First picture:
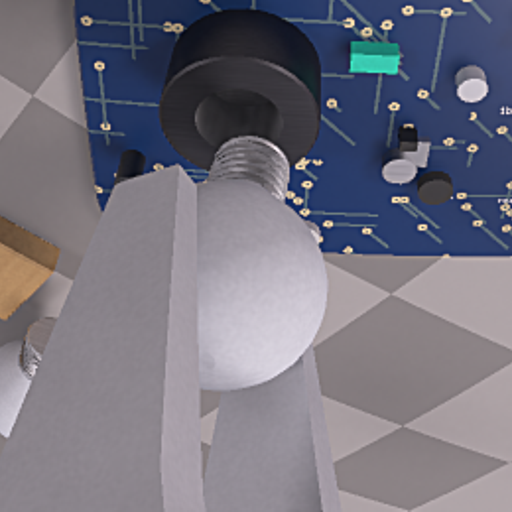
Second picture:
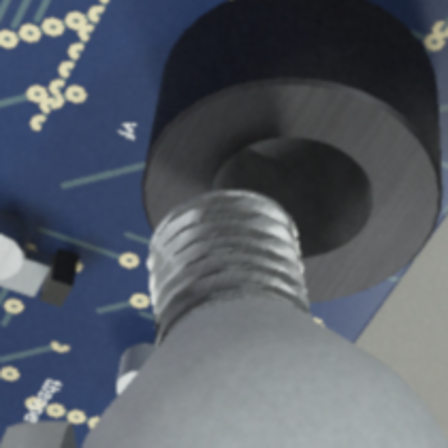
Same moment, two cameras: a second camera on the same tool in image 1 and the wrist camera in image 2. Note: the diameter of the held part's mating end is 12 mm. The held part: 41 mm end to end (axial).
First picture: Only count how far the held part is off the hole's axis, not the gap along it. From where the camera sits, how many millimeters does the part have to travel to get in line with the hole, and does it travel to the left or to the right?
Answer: 2.9 mm, to the left

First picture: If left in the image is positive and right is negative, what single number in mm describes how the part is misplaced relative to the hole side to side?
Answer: -2.9 mm

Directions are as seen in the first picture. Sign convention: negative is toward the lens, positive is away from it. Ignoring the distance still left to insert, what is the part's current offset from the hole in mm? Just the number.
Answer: 4.6

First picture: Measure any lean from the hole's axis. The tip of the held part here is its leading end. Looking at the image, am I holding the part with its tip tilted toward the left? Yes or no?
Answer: No

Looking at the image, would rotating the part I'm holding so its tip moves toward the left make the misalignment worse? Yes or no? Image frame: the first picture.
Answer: No

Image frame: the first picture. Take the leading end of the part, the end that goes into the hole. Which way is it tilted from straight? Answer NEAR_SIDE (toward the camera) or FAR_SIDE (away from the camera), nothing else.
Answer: FAR_SIDE
